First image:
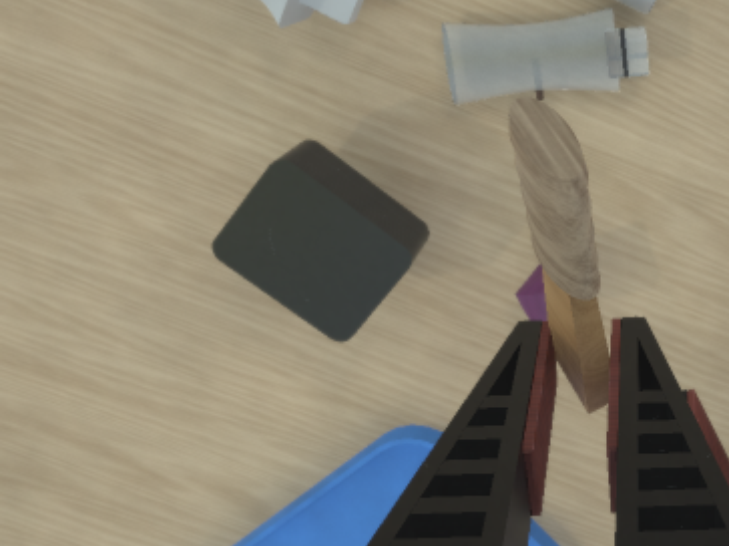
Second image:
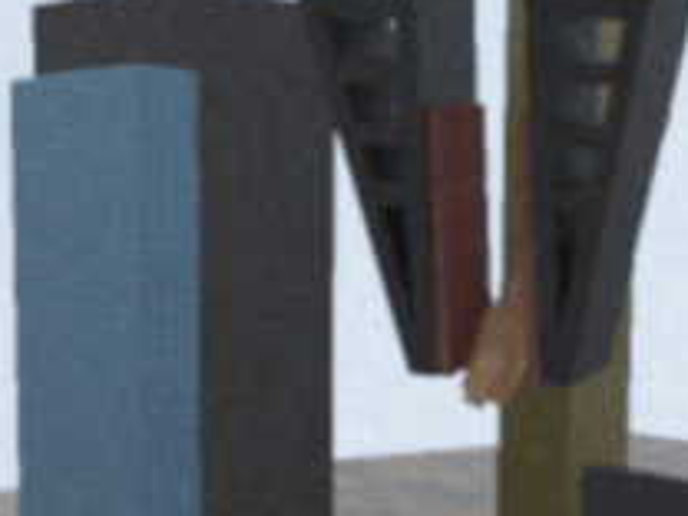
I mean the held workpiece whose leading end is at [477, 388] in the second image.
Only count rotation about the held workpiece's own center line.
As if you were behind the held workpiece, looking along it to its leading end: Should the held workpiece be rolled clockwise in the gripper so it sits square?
yes
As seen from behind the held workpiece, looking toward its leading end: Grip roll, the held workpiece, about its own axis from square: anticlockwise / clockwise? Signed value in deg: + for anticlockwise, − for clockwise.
29
